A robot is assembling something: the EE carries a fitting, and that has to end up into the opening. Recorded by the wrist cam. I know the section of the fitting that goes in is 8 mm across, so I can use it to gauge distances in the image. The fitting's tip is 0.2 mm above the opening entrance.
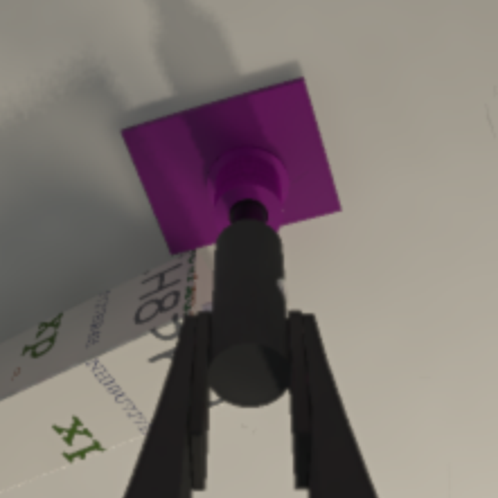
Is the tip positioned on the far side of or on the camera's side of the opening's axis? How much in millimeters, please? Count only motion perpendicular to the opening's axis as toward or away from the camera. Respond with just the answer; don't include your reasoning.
0 mm
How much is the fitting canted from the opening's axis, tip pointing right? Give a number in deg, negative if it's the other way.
0
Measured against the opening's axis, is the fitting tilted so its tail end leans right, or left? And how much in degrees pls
0°
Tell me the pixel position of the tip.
[248, 216]
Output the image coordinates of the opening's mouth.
[248, 216]
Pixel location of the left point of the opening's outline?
[230, 216]
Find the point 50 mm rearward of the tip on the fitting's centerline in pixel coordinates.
[249, 350]
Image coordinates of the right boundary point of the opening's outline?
[266, 215]
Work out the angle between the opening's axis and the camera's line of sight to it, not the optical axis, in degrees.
29°
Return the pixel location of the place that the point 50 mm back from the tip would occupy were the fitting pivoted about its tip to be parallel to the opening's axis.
[250, 349]
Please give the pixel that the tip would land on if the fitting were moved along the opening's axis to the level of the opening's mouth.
[248, 215]
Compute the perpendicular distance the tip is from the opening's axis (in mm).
0 mm
